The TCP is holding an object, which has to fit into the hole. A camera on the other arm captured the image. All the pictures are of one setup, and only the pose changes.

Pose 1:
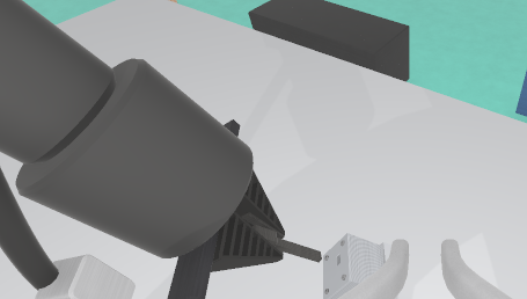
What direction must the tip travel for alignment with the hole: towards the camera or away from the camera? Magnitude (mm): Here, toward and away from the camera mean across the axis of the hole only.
4 mm towards
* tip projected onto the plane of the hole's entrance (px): [334, 261]

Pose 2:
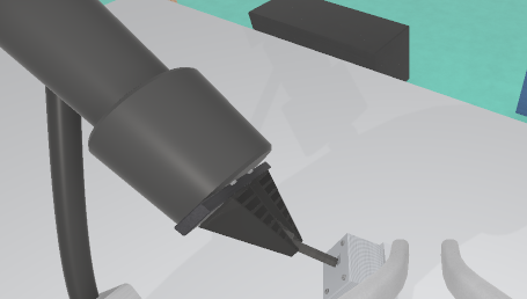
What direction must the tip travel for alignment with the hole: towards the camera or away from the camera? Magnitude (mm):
2 mm away
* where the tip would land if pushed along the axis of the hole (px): [338, 263]
